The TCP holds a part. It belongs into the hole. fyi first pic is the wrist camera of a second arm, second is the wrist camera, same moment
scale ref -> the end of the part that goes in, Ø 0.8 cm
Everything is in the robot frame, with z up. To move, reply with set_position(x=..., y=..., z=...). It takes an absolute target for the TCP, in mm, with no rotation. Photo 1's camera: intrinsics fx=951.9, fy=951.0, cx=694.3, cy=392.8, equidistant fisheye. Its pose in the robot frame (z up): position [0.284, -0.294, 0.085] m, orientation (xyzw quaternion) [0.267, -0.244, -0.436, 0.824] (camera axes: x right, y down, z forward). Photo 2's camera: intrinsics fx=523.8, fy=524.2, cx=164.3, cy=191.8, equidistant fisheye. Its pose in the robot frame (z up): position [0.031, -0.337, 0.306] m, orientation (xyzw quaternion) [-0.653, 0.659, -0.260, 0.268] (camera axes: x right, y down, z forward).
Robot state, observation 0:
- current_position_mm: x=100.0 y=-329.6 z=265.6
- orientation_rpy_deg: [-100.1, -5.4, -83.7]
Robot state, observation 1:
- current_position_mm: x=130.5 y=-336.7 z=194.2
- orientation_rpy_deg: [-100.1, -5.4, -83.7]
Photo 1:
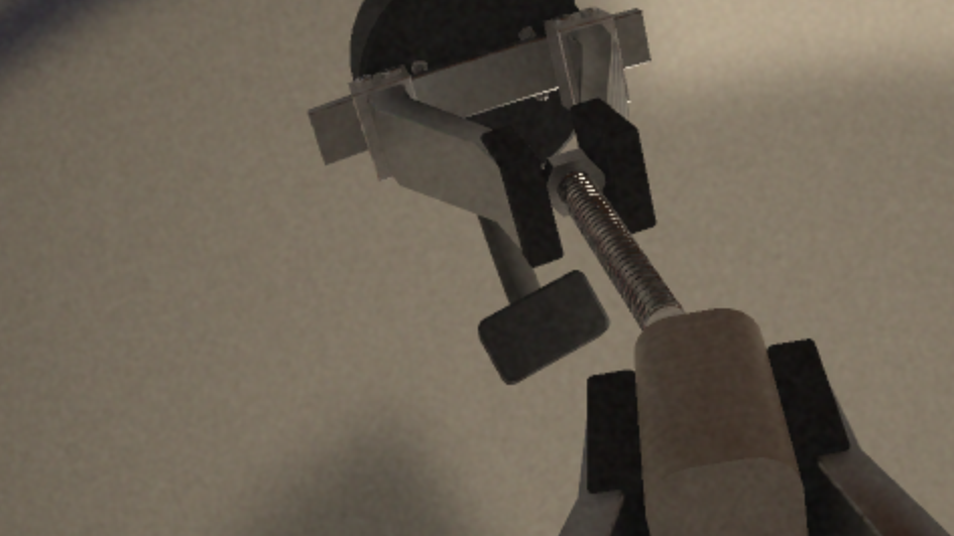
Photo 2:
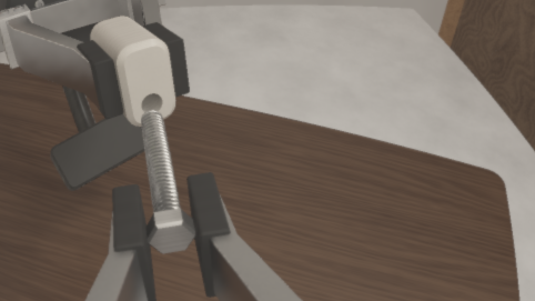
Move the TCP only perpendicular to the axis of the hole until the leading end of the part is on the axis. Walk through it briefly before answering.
Now at x=130.5 y=-336.7 z=194.2
Move by x=1.8 y=-4.2 z=-0.4
x: 130.5 + 1.8 = 132.3
y: -336.7 - 4.2 = -340.9
z: 194.2 - 0.4 = 193.8
Final answer: set_position(x=132.3, y=-340.9, z=193.8)
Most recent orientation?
[-100.1, -5.4, -83.7]
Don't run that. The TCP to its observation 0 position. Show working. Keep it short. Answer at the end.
Now at x=130.5 y=-336.7 z=194.2
Move by x=-30.5 y=7.1 z=71.4
x: 130.5 - 30.5 = 100.0
y: -336.7 + 7.1 = -329.6
z: 194.2 + 71.4 = 265.6
Final answer: set_position(x=100.0, y=-329.6, z=265.6)
